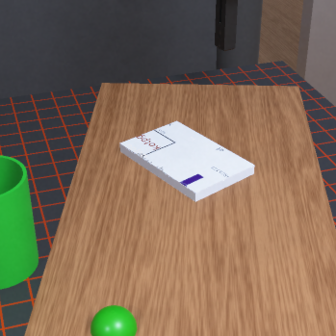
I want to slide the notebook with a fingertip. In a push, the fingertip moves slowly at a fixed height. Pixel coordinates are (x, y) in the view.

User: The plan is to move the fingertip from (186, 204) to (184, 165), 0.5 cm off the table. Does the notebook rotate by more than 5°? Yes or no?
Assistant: Yes
